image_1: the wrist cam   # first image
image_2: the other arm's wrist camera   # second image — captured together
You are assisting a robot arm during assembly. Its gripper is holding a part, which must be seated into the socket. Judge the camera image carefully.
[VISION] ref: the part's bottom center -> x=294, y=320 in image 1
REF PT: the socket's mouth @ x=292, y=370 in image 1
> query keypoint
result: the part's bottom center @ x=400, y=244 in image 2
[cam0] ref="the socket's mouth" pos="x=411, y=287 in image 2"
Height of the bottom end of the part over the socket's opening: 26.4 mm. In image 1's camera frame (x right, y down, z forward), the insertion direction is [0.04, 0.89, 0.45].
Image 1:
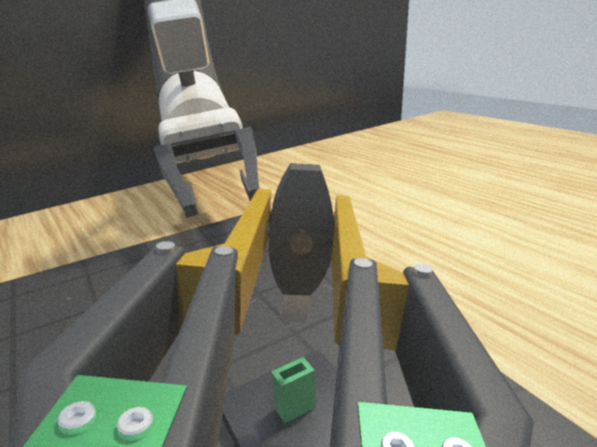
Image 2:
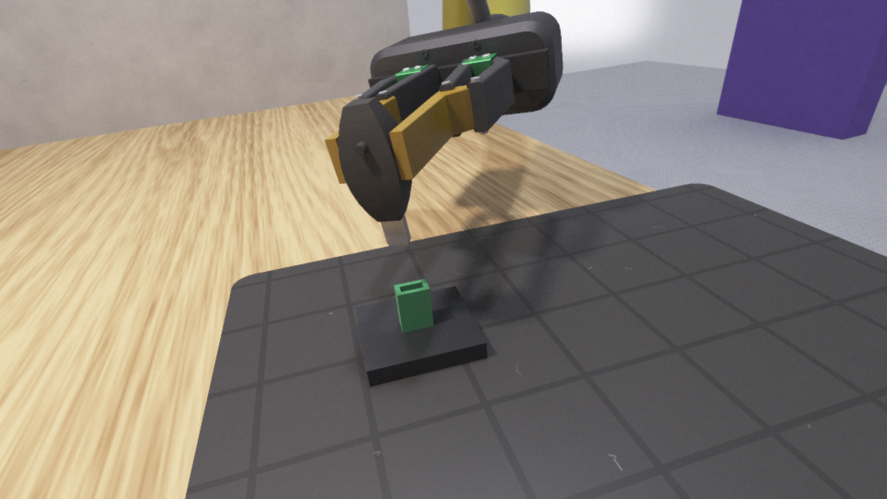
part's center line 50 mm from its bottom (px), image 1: x=302, y=212
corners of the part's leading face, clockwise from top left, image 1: x=283, y=317, x=303, y=318, x=304, y=322, x=283, y=322
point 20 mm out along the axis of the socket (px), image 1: x=290, y=336
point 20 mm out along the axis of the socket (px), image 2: x=407, y=253
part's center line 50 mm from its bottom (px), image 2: x=371, y=145
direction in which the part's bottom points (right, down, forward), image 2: [0.21, 0.84, 0.50]
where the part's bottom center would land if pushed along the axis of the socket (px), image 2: x=406, y=290
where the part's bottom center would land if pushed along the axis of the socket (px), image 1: x=296, y=365

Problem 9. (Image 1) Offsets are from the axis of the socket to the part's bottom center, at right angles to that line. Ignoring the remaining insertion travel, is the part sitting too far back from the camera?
Yes.

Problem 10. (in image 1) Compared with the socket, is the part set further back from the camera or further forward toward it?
Further back

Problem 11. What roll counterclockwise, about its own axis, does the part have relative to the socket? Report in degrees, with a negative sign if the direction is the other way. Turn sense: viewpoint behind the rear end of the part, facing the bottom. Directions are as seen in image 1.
-28

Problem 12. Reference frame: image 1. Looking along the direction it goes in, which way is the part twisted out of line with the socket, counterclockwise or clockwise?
It's twisted 28° clockwise out of line.

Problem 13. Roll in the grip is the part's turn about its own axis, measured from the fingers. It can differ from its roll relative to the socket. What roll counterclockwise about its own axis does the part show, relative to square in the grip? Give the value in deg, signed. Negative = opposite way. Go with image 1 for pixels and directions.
5

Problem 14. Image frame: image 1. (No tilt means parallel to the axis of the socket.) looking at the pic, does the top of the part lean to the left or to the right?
right

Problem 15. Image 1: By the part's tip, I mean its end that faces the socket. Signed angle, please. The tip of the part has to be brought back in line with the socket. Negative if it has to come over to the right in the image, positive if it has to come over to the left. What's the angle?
-6°

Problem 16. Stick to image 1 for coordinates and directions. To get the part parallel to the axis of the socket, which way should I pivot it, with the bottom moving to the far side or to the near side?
far side

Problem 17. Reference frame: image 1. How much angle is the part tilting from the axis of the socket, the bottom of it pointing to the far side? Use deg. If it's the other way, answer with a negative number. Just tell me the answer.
-3

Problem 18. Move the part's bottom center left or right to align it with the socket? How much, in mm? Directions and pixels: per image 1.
left, 1.9 mm

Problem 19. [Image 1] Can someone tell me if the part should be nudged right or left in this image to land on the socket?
It should be nudged left.

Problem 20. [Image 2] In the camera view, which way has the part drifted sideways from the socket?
To the left
